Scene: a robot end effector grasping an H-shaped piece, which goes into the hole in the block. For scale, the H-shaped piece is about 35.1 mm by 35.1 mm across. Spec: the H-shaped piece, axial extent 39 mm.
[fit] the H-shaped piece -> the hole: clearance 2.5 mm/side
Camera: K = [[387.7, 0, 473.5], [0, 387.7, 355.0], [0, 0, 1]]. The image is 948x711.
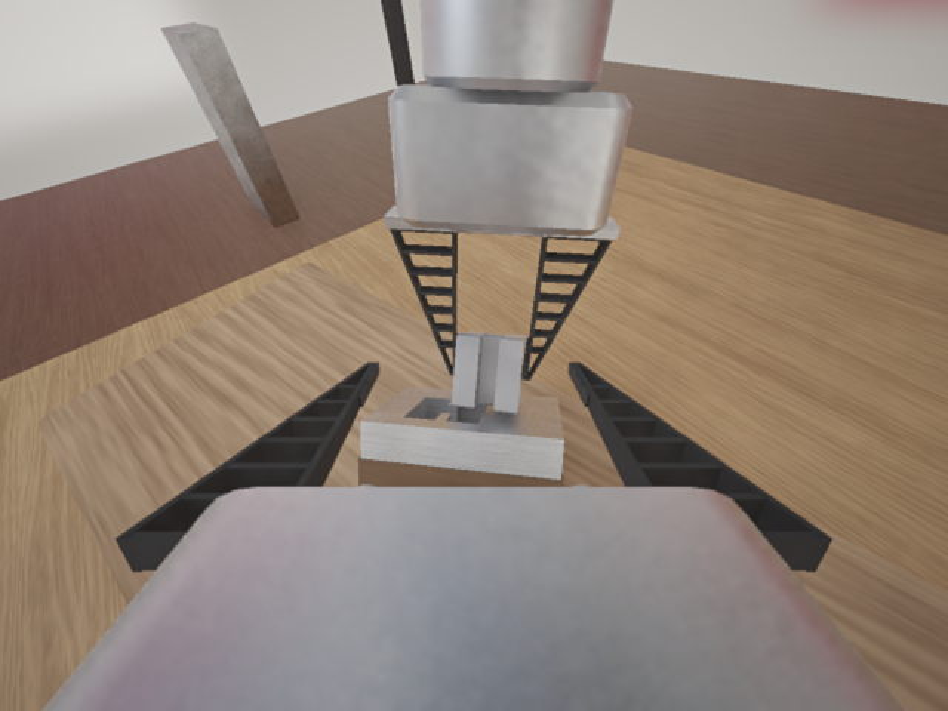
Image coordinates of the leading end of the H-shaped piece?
[488, 402]

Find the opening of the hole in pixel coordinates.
[449, 409]

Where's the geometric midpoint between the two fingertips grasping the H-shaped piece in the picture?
[490, 375]

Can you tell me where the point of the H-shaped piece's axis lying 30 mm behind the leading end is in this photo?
[492, 351]

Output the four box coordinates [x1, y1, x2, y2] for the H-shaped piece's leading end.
[454, 394, 518, 412]

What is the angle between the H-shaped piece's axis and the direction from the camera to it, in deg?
76°

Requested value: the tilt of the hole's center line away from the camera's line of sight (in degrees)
72°

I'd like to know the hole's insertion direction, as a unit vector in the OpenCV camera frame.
[-0.03, 0.99, 0.17]

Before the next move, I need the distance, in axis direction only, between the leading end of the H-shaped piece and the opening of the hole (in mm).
3 mm

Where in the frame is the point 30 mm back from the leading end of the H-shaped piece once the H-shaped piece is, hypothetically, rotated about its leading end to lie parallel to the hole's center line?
[490, 351]

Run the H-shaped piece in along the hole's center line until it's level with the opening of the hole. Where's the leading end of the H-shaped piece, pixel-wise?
[488, 408]

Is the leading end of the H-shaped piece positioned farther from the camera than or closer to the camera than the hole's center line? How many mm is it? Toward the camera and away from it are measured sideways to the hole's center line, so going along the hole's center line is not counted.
Unclear from this view: somewhere between 1 mm closer and 11 mm farther. I'd look again from closer, or from another side.

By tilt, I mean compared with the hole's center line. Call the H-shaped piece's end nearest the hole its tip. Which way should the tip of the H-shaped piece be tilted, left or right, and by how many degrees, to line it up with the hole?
Right, 3 degrees

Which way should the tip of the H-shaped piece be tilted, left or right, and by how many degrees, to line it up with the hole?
Right, 3 degrees

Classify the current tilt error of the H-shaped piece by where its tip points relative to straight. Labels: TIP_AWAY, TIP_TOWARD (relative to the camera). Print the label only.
TIP_TOWARD

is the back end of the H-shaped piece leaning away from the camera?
yes

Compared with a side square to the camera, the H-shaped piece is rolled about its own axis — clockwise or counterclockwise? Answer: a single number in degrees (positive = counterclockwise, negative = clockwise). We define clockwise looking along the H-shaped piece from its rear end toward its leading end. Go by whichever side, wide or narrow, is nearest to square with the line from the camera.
-7

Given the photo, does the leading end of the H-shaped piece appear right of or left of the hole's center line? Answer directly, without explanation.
right

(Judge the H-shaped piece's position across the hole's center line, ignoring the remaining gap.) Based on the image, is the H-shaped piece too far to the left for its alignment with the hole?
No

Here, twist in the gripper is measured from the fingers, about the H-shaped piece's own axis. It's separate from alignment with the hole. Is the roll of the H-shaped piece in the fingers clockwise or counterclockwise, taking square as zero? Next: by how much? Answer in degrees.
clockwise, 7°
